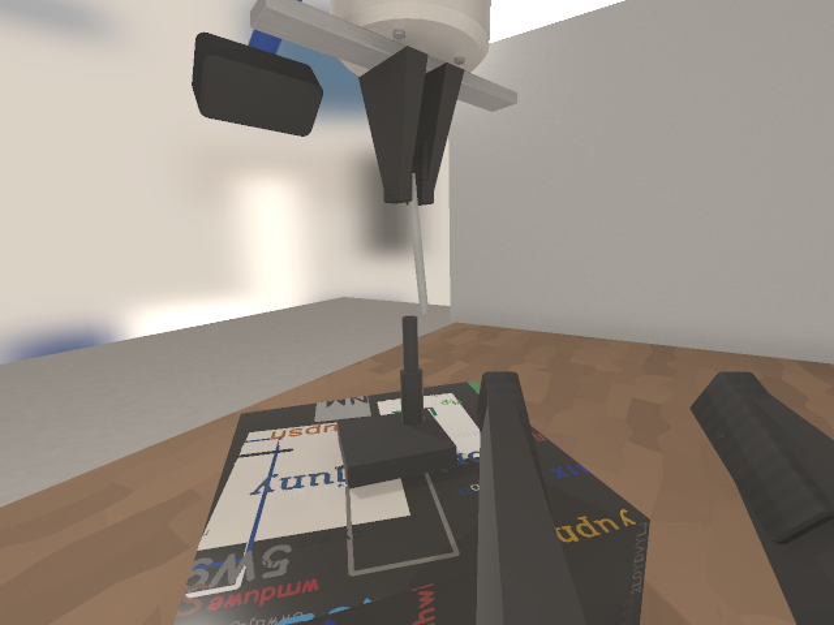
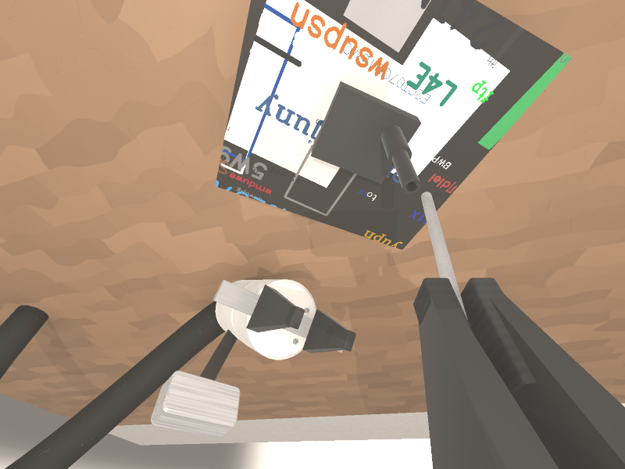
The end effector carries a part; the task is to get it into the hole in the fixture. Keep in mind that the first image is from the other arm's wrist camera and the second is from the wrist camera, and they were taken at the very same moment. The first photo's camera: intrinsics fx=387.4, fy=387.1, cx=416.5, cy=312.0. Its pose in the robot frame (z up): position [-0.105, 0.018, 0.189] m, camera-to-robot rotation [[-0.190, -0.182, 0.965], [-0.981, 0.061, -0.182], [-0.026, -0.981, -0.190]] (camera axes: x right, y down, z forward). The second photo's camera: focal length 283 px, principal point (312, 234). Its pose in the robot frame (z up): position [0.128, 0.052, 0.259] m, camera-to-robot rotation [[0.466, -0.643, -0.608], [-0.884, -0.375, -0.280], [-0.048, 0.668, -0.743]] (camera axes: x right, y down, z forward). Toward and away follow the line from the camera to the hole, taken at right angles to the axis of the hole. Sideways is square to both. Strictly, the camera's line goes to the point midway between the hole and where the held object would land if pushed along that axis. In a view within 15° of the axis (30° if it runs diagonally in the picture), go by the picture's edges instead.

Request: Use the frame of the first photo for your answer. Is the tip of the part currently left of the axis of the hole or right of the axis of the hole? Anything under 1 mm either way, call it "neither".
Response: right
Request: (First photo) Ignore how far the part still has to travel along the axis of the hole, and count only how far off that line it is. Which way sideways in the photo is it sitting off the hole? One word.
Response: right
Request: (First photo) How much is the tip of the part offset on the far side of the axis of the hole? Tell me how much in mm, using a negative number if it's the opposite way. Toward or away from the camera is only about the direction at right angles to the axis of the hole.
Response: 1.6
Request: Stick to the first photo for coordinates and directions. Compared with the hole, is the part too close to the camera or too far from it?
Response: Too far
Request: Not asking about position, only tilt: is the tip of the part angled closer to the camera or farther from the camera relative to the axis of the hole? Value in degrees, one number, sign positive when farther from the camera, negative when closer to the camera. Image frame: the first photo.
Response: 4
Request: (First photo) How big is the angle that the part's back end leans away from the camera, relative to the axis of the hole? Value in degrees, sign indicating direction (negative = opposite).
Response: -4
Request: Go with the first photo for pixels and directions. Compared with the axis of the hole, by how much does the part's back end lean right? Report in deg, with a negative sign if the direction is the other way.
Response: -5
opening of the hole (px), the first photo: (409, 317)
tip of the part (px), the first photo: (424, 315)
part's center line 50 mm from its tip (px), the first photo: (414, 216)
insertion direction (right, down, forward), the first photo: [0.03, 0.98, 0.19]
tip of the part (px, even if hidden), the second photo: (425, 194)
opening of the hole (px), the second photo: (411, 186)
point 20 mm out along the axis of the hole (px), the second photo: (422, 214)
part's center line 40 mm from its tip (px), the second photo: (442, 257)
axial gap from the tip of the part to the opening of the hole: 0.2 mm
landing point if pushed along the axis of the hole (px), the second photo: (425, 193)
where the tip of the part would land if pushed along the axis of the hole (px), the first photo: (424, 316)
